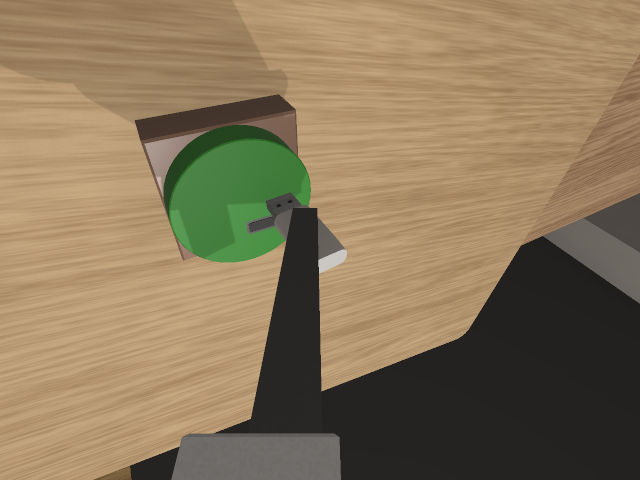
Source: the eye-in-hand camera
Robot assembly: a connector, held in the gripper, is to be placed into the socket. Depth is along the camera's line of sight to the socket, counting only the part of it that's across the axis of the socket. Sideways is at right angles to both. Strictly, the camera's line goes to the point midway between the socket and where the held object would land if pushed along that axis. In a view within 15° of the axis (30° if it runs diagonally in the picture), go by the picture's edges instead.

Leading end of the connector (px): [278, 200]
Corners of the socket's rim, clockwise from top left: [248, 223], [275, 215], [276, 224], [249, 232]
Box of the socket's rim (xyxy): [248, 215, 276, 232]
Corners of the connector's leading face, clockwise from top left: [265, 200], [290, 191], [291, 199], [266, 208]
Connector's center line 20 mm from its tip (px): [301, 227]
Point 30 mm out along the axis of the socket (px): [288, 267]
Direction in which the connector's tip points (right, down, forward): [-0.51, -0.62, 0.60]
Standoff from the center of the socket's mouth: 0.0007 m
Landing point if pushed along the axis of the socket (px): [278, 199]
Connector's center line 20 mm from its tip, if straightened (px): [297, 226]
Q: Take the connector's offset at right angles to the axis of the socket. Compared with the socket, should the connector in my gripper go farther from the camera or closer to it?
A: It should go farther from the camera.
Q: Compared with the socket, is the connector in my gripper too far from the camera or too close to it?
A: It's too close to the camera.
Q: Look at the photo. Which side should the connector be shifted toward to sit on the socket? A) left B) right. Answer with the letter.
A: A
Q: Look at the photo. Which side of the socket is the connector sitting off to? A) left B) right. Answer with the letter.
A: B
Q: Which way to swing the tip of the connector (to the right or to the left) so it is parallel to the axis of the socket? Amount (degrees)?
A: Right, 3 degrees
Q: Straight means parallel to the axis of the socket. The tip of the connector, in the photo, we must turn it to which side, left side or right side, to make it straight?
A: right
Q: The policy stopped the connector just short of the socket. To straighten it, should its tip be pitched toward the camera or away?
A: Its tip should be pitched away from the camera.
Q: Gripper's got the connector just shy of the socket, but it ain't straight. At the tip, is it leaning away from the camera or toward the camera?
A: Toward
